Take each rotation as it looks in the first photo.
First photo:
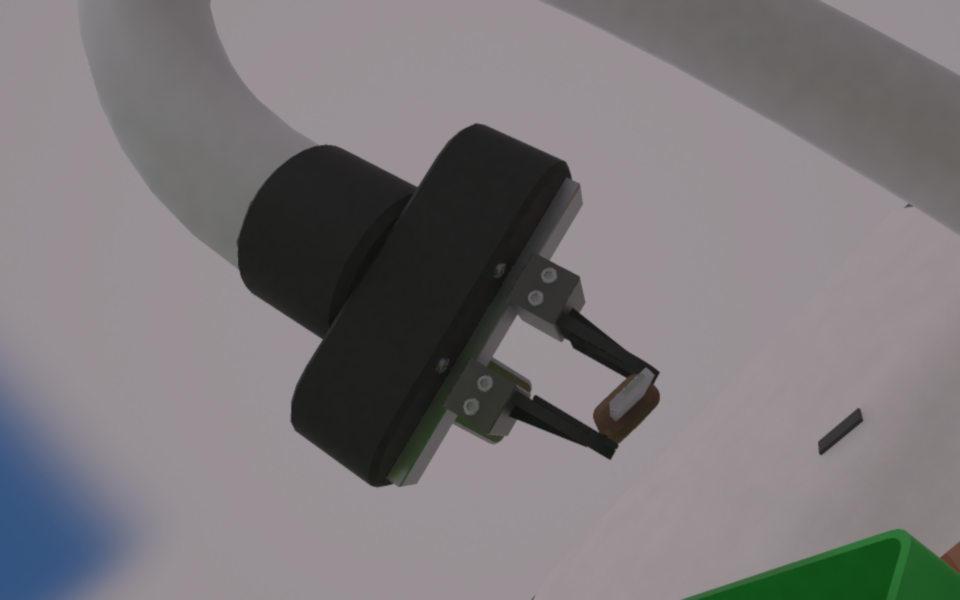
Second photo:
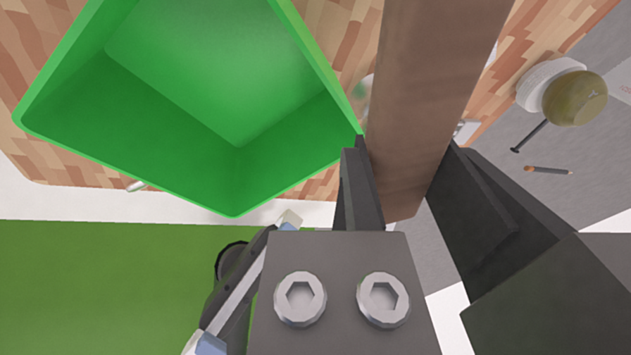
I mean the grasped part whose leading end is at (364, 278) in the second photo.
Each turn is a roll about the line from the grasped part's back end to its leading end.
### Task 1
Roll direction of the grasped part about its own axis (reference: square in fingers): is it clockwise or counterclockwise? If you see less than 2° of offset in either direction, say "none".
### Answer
clockwise
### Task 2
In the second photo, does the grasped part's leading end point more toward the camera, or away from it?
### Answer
away
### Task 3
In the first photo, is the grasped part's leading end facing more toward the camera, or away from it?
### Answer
toward
